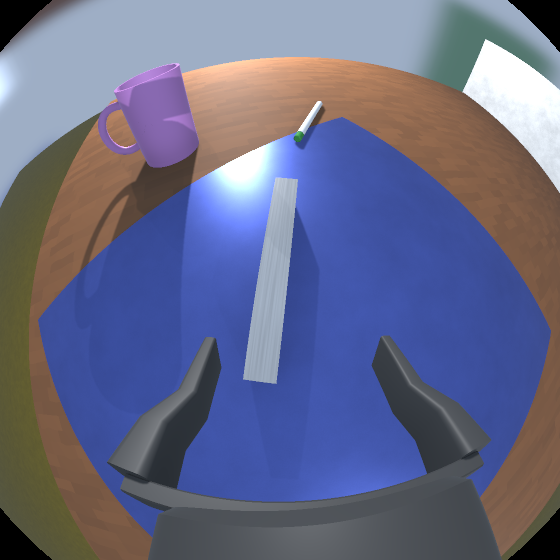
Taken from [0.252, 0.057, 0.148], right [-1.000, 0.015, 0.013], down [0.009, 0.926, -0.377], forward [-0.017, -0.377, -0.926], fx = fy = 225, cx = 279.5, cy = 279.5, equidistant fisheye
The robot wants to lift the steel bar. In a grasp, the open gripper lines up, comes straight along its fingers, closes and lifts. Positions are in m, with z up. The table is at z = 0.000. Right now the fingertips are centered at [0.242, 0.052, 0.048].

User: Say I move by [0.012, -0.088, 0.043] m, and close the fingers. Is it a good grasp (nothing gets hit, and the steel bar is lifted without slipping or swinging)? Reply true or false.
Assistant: false

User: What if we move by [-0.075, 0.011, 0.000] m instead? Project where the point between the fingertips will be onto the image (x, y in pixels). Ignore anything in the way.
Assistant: [440, 362]

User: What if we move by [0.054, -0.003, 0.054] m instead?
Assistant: [106, 321]

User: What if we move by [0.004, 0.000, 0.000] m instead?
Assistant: [289, 356]

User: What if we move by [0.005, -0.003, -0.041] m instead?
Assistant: [284, 355]

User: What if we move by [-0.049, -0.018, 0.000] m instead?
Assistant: [394, 312]

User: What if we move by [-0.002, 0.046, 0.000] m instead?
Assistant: [305, 454]

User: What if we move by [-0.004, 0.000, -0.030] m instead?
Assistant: [302, 358]
